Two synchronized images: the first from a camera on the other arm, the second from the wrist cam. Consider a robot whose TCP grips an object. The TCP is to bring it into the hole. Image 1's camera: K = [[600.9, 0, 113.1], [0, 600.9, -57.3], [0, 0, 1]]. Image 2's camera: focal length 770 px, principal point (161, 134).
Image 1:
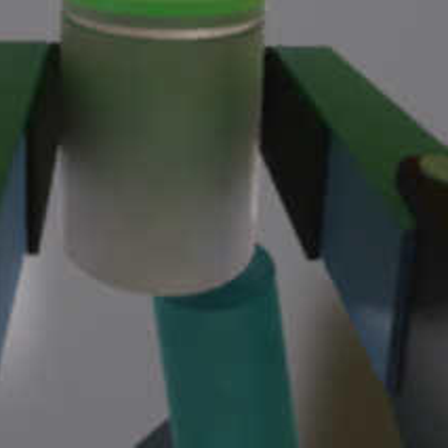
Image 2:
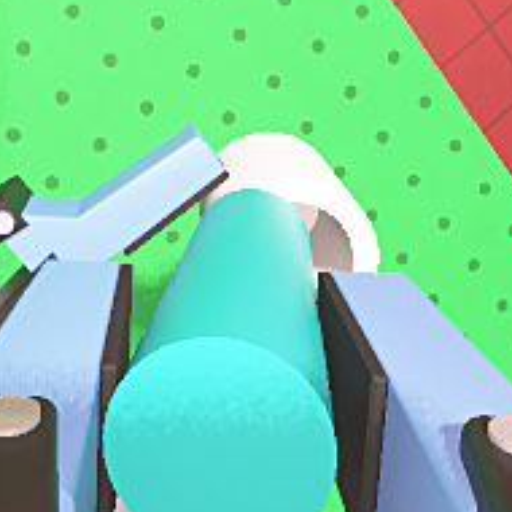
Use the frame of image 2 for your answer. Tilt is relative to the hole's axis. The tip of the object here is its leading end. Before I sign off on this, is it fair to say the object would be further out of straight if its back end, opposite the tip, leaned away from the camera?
No

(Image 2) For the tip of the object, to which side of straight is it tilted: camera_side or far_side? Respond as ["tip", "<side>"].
["tip", "far_side"]

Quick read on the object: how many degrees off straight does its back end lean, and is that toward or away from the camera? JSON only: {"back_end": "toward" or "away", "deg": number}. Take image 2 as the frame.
{"back_end": "toward", "deg": 8}

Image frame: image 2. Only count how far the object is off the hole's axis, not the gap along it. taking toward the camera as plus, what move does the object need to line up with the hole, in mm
-7 mm

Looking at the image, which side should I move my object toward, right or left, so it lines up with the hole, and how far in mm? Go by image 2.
Right, 6 mm

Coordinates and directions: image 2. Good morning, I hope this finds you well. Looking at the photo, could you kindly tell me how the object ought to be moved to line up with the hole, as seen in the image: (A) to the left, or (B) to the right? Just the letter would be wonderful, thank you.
B

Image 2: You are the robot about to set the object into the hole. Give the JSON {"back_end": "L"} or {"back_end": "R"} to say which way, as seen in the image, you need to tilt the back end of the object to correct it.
{"back_end": "R"}
